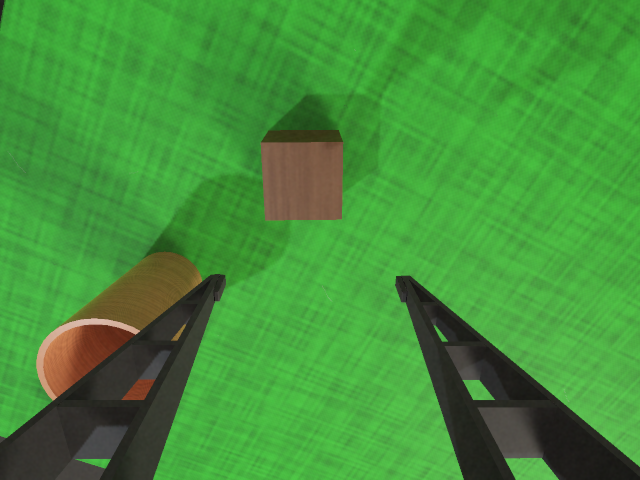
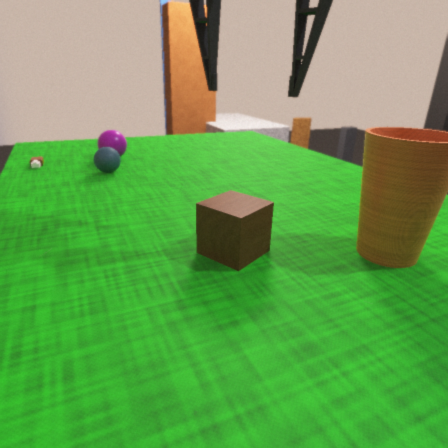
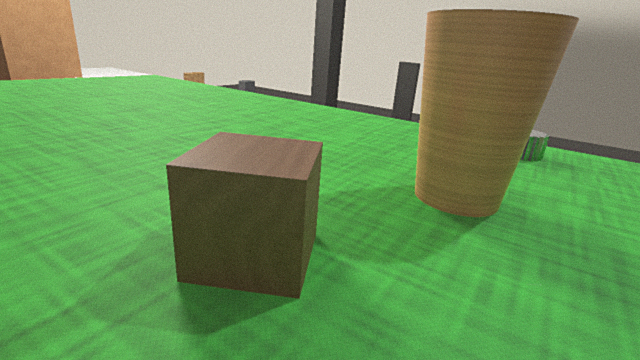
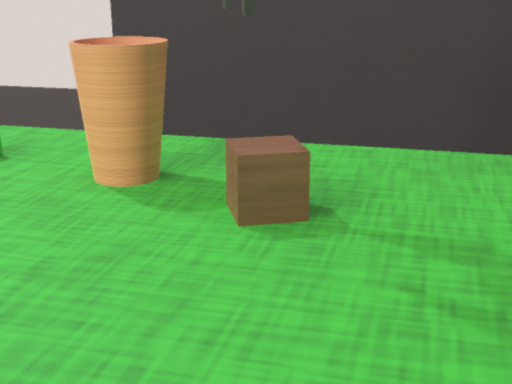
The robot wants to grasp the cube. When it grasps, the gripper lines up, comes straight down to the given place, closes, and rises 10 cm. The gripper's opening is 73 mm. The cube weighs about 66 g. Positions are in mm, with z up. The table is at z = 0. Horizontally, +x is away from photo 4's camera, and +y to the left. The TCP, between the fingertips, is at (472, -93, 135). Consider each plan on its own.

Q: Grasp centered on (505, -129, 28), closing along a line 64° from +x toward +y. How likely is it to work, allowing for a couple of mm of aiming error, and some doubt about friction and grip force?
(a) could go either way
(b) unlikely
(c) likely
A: b

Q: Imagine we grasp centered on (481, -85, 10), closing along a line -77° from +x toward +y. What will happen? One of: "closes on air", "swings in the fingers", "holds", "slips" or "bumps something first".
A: bumps something first

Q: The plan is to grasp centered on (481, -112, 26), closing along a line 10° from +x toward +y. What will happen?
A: It's held firmly, and lifts cleanly.

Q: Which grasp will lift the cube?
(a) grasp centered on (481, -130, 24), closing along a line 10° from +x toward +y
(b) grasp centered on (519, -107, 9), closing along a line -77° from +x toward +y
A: (a)

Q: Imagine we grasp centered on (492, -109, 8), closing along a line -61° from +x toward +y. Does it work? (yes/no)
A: yes

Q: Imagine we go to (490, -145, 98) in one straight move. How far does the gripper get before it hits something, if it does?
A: All the way
